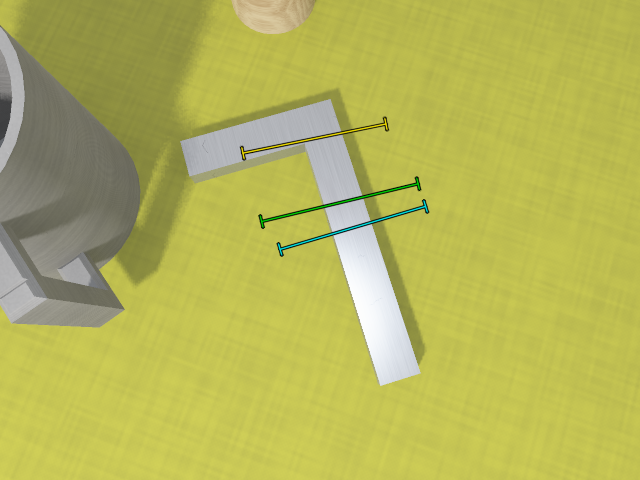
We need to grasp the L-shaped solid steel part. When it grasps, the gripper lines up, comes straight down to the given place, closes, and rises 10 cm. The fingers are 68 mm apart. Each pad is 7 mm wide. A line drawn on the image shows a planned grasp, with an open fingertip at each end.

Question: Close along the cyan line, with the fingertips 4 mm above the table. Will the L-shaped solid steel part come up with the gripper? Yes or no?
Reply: Yes
